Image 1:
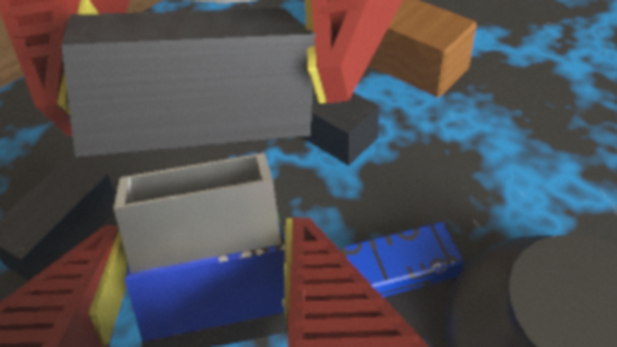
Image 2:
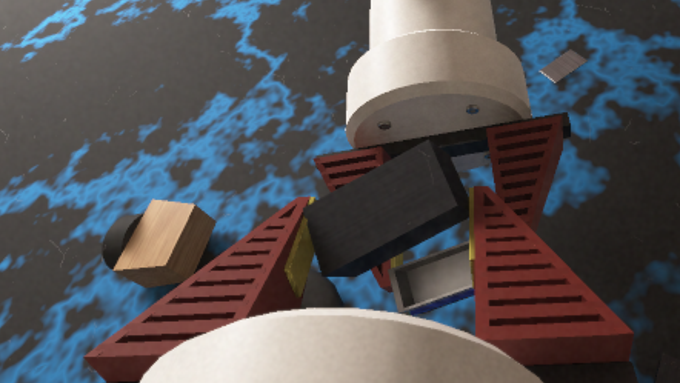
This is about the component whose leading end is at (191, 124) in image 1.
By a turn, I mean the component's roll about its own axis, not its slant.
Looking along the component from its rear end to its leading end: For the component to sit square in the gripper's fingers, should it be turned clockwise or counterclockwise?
clockwise
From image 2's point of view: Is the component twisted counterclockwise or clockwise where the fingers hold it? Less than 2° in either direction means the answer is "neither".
counterclockwise
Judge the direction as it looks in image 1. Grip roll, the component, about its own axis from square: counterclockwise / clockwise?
counterclockwise
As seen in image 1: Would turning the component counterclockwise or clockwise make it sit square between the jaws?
clockwise
